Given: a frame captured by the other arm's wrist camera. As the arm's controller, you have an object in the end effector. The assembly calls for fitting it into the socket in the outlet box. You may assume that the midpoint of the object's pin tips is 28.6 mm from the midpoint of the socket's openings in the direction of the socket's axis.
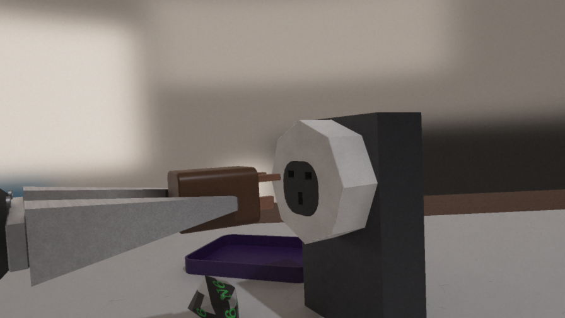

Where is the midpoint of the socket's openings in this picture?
[299, 188]
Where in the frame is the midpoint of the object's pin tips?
[272, 190]
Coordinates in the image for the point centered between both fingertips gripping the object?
[216, 197]
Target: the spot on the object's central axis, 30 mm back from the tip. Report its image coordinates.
[227, 195]
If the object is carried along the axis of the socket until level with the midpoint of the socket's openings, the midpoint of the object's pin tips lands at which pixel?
[307, 185]
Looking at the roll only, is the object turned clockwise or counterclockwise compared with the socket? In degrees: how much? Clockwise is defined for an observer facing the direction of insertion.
Counterclockwise, 1.0°
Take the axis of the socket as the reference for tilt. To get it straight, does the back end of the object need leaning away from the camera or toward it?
Toward the camera
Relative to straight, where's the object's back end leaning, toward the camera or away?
It's leaning away from the camera.
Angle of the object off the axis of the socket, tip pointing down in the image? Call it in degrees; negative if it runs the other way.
+1.1
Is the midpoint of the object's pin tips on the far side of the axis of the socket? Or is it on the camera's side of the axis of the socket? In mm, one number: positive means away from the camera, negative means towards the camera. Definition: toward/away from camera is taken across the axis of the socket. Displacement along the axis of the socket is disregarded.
-10
